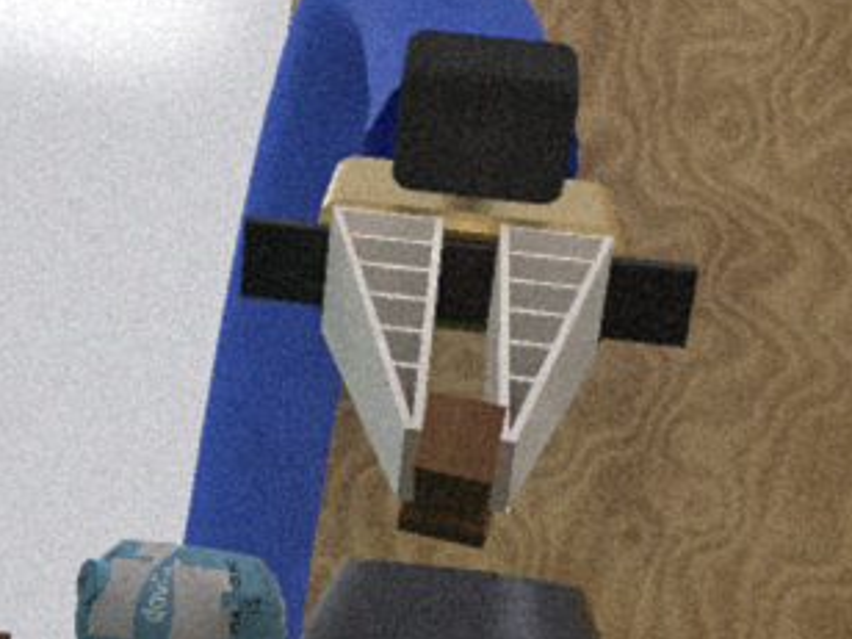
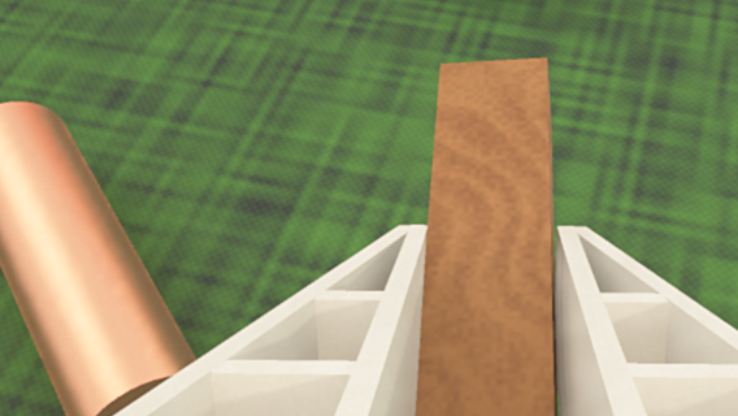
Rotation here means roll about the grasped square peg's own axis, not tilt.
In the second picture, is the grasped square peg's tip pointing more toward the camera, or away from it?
away
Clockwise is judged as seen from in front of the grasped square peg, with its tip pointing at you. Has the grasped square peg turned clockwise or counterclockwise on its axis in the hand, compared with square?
clockwise
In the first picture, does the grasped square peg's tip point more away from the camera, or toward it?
toward
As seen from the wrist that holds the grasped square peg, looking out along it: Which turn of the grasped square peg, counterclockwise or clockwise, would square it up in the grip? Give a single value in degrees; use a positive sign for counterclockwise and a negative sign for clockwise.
-6
